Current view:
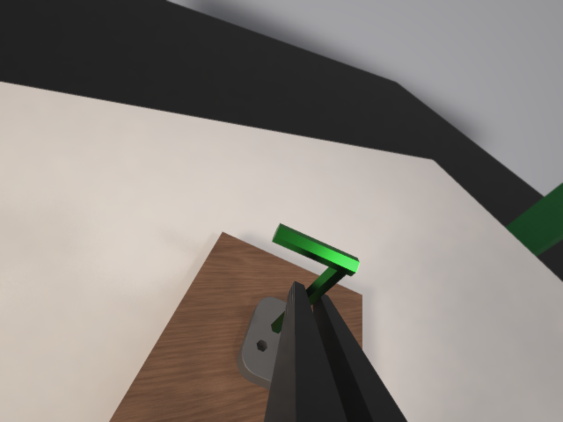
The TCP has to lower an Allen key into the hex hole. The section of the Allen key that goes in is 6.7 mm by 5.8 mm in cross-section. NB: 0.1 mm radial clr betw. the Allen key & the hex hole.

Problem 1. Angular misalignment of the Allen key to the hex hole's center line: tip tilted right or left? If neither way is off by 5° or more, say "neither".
neither

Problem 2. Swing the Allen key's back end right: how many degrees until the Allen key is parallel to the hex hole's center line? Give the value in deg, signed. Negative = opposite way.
2

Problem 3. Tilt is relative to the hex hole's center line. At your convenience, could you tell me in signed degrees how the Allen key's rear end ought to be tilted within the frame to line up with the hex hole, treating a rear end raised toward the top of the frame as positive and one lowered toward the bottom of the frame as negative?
+9°

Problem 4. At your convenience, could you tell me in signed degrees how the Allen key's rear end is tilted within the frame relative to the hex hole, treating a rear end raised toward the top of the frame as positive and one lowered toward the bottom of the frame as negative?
-9°
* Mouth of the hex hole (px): (262, 345)
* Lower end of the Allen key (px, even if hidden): (276, 327)
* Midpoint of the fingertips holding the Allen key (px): (307, 292)
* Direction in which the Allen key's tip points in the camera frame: [-0.33, 0.59, 0.74]
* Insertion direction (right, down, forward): [-0.36, 0.70, 0.62]
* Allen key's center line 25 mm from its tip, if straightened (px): (295, 303)
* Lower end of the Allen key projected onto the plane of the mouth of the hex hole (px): (262, 345)
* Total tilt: 9°
